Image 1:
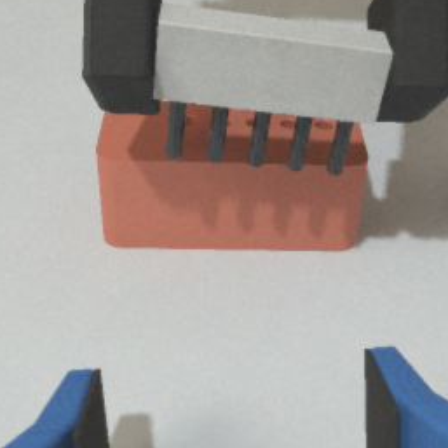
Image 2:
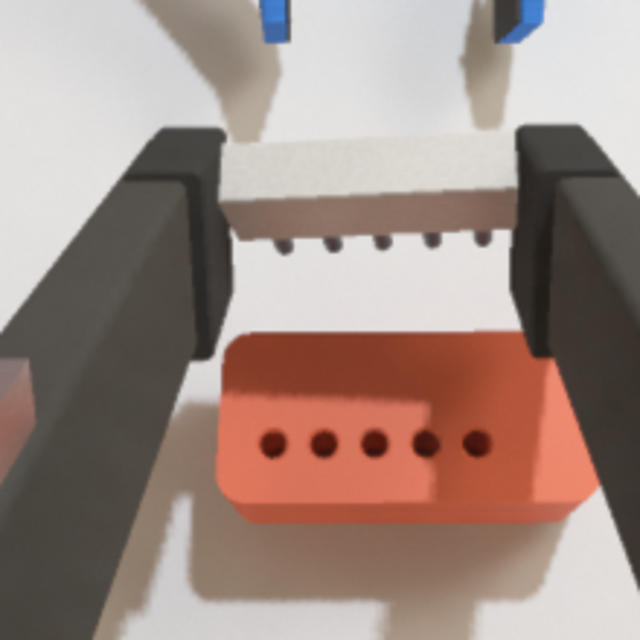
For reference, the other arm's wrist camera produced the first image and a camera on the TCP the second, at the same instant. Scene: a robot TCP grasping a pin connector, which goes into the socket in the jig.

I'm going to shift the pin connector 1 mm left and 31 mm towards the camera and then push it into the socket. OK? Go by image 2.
Not yet. Swing the pin connector's top 5° right, pivoting on its bottom. Then make that move, and push it straight in.
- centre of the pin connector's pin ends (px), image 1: (255,162)
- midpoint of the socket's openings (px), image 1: (256,121)
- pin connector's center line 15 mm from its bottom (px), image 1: (266,94)
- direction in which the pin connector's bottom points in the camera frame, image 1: [-0.16, 0.78, 0.60]
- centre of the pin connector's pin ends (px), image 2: (383,242)
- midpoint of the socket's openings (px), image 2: (374,443)
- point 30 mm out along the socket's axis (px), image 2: (374,397)
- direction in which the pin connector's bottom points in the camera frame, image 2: [0.10, 0.38, 0.92]
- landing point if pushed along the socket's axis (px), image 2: (382,260)
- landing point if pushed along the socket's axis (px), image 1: (253,196)
